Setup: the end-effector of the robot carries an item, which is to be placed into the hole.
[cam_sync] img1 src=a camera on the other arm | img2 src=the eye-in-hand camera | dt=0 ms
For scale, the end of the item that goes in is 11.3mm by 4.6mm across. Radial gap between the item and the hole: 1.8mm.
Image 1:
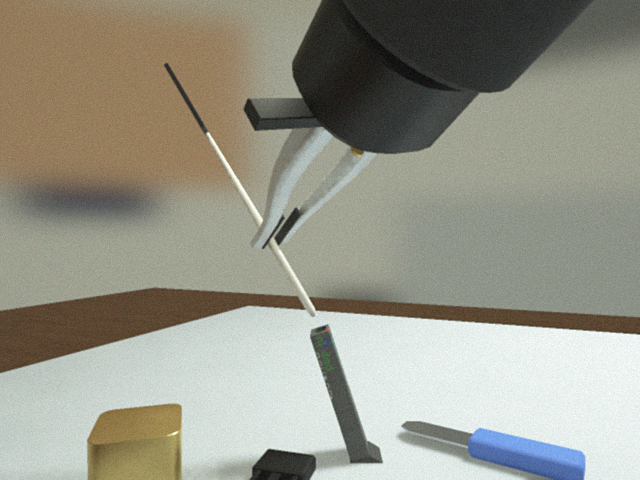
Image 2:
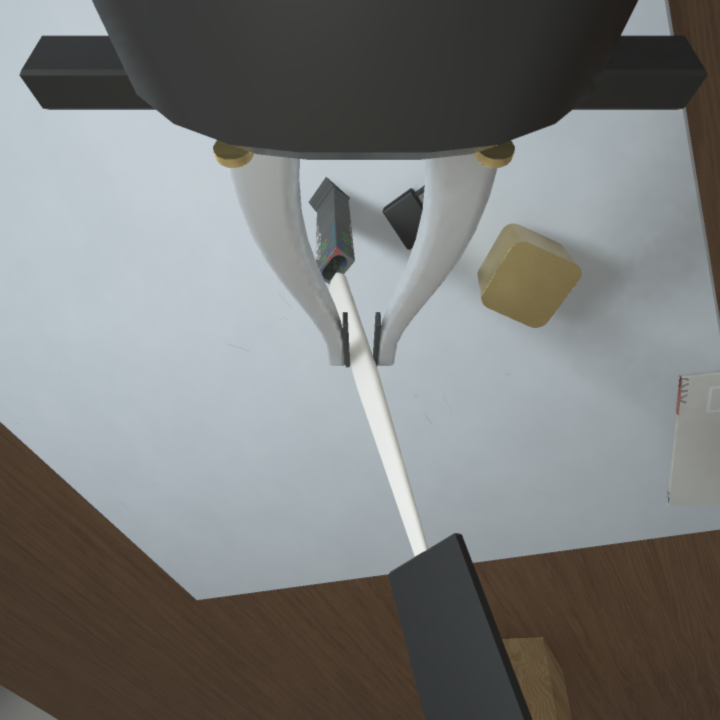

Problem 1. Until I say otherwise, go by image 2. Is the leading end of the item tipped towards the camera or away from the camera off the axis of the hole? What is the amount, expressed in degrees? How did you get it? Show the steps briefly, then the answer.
If it were straight, the item would be seen about 32° from end-on
It's seen about 40° from end-on
Its tail end leans 40 - 32 = 8° away from the camera, so its leading end points towards the camera
Final answer: Towards, 8°

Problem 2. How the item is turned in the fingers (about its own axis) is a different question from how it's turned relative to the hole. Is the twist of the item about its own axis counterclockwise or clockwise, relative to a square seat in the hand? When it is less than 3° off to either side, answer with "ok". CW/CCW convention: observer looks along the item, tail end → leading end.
Clockwise

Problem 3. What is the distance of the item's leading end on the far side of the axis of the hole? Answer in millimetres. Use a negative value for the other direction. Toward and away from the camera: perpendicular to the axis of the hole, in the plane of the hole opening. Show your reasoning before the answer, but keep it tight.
Image 2: leading end at [335, 278], hole at [334, 268]
Image 1: leading end at [314, 315], hole at [319, 329]
Let g be the gap along the axis, d the offset away from image 2's camera, and s the offset to the right in image 2
s ≈ 0.3 mm
In image 2 it looks 4.5 mm out along the axis: 0.5 g + 0.86 d = 4.5
In image 1 it looks 8.5 mm out along the axis: 0.98 g + 0.16 d - 0.1 s = 8.5
Solving: g = 8.7 mm, d = 0.2 mm
Final answer: 0.2

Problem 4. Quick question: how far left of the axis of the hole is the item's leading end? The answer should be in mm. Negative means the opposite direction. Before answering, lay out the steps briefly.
Leading end at [335, 278], hole at [334, 268]
Gap along the axis ≈ 8.7 mm
Pushed straight in, it lands at [335, 268]
Its miss has a component of 0.6 px right
Scale that way ≈ 2.11 px/mm
Offset = 0.6 / 2.11 = 0.3 mm
Final answer: -0.3

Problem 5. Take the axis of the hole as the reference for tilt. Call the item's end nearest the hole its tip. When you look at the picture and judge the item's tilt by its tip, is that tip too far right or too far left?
The tip is too far left.

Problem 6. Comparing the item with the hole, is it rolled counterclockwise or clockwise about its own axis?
Counterclockwise

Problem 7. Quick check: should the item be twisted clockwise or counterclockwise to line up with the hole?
clockwise
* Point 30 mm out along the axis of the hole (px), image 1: [303, 280]
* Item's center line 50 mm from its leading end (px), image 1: [270, 241]
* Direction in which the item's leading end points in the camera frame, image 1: [0.51, 0.86, 0.01]
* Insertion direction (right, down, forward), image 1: [0.31, 0.95, 0.01]
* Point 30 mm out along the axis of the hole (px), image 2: [336, 305]
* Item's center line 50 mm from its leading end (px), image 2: [361, 359]
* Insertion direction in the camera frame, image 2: [-0.06, -0.68, 0.73]
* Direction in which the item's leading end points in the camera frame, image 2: [-0.23, -0.75, 0.62]
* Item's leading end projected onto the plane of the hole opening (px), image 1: [318, 329]

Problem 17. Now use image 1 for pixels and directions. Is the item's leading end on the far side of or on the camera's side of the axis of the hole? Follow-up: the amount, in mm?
0.0 mm
